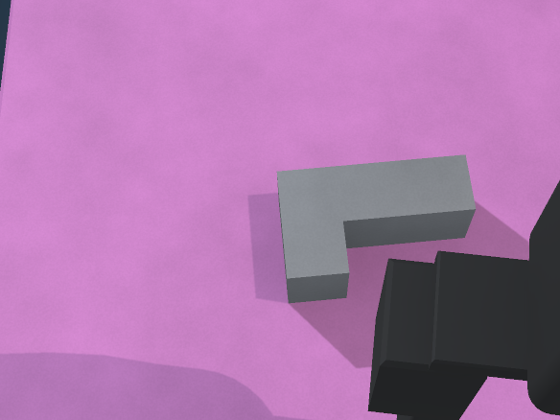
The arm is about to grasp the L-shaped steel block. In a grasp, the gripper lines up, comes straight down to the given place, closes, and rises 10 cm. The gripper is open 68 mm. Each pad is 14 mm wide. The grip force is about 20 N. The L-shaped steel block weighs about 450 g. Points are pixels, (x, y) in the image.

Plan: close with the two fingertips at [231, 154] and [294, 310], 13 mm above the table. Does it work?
No
